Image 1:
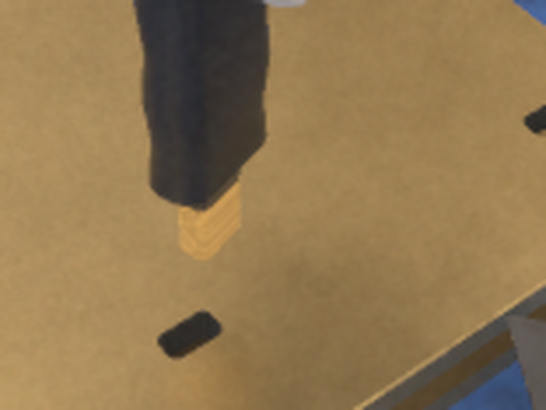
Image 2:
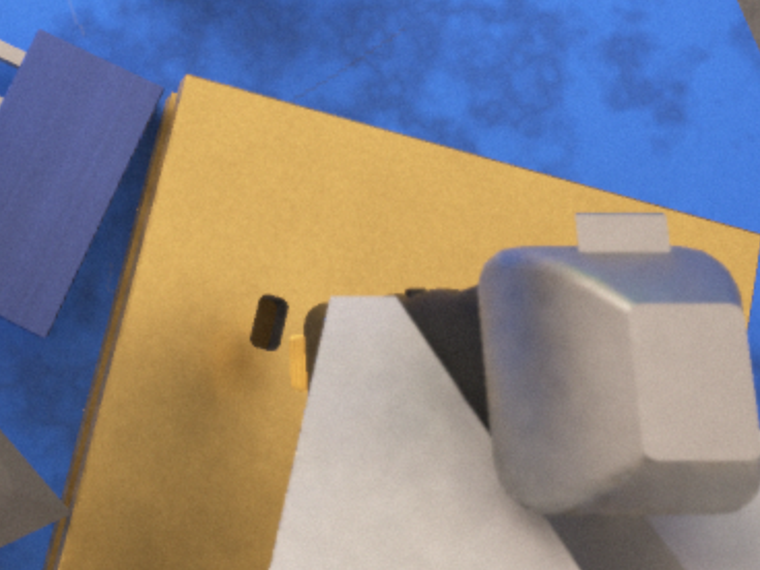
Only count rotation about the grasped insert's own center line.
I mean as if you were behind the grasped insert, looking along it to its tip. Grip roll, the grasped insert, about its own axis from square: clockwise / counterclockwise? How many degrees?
0°
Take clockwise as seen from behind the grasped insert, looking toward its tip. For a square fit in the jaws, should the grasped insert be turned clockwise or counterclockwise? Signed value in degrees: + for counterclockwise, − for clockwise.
0
